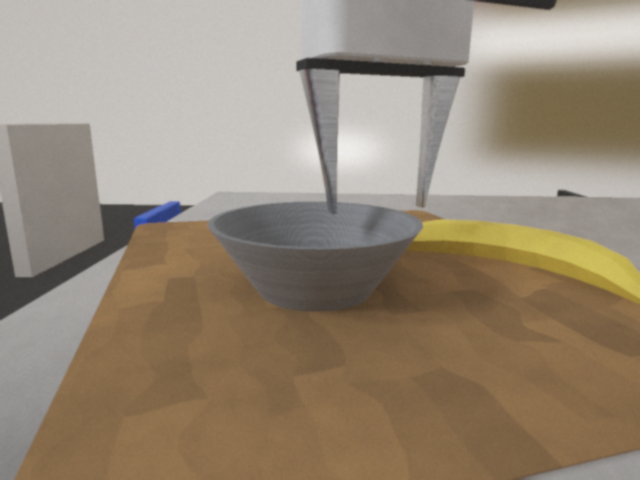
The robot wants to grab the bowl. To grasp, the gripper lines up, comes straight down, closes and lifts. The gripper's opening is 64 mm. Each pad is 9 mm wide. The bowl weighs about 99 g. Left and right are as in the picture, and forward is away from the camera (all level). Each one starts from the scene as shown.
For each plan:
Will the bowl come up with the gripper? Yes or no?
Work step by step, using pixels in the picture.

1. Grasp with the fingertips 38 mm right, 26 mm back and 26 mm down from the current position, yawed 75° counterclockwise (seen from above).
Open fingertips: [424, 244] and [463, 275]
Their height above the table: 18 mm
Way in: clear.
Between the pads: nothing. They close 13 mm to the side of it.
Answer: No

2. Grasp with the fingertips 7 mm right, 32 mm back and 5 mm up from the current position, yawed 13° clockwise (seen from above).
Open fingertips: [344, 214] and [447, 211]
Their height above the table: 48 mm
Way in: clear.
Between the pads: nothing. They close 4 mm short of it.
Answer: No
